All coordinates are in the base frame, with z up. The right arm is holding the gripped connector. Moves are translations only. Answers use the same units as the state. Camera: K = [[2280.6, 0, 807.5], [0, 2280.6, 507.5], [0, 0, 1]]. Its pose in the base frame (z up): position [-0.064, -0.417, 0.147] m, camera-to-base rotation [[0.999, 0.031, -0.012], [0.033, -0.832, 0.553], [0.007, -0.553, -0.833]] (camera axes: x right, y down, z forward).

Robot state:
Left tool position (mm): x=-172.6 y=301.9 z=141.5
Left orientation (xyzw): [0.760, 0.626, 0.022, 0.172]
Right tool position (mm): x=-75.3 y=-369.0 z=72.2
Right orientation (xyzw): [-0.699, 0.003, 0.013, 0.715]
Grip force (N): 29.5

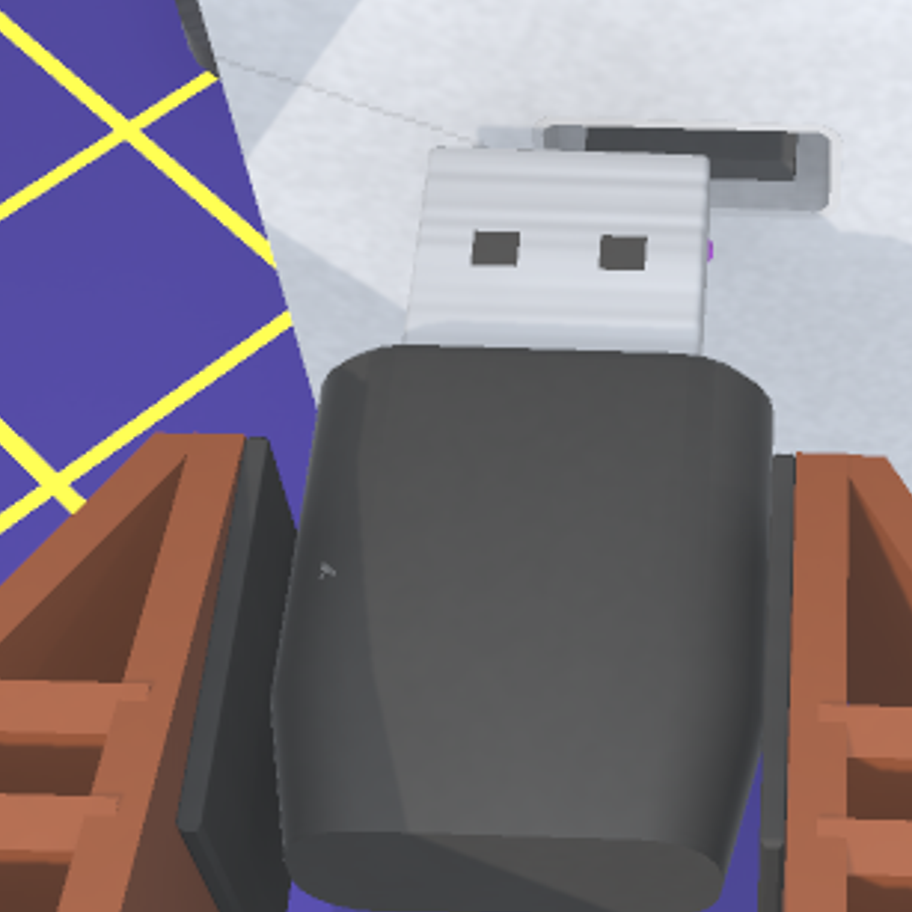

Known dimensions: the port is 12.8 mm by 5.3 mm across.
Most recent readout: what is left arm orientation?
[0.760, 0.626, 0.022, 0.172]

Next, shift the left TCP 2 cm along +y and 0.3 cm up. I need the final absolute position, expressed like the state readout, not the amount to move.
x=-172.6 y=321.9 z=144.5
